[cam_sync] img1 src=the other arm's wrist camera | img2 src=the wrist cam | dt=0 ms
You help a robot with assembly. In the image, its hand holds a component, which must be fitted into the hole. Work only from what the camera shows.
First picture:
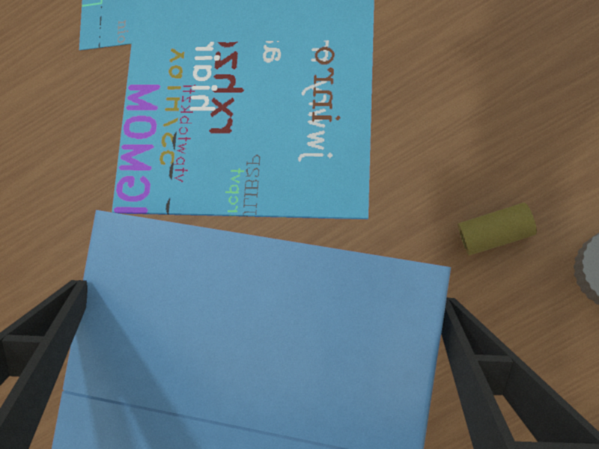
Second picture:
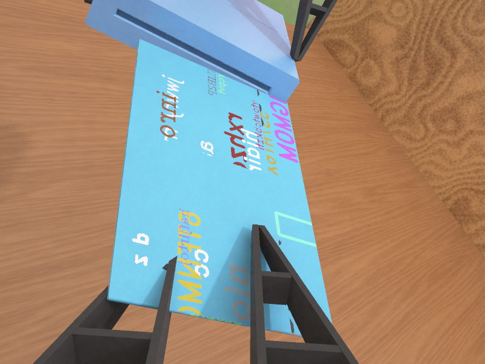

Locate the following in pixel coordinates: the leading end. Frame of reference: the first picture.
[237, 216]

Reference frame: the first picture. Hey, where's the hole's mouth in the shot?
[272, 239]

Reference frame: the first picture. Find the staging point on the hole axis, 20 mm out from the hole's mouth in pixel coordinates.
[288, 143]

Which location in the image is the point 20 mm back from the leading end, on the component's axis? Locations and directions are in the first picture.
[243, 125]

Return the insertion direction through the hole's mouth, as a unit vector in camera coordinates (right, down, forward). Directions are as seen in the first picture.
[-0.16, 0.98, -0.06]

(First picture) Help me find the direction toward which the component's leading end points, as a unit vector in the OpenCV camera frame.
[-0.05, 0.98, -0.21]

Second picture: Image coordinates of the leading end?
[218, 73]

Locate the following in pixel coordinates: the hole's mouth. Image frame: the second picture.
[197, 53]

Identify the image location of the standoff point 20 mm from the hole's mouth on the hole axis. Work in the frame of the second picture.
[193, 81]

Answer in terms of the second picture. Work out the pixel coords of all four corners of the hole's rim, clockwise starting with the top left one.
[119, 10], [269, 87], [266, 91], [117, 15]

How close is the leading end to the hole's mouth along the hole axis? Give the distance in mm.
3.7 mm

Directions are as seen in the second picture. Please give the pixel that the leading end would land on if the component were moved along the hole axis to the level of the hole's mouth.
[218, 68]

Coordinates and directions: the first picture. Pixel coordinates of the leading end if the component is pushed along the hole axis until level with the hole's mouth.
[234, 233]

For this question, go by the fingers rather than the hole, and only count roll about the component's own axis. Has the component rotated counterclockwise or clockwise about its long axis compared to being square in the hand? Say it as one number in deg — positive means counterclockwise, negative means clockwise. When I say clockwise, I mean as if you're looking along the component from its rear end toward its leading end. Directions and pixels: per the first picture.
-26

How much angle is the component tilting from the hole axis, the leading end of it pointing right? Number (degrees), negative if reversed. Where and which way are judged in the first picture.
6

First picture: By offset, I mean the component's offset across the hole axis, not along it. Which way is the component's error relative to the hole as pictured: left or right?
Left

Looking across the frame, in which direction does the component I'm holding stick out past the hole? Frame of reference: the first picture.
To the left.

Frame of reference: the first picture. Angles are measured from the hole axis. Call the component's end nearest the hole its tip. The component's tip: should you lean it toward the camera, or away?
away

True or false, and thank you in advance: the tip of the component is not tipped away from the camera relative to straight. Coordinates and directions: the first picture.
True

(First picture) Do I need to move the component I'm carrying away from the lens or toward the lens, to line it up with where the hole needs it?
I need to move it toward the lens.
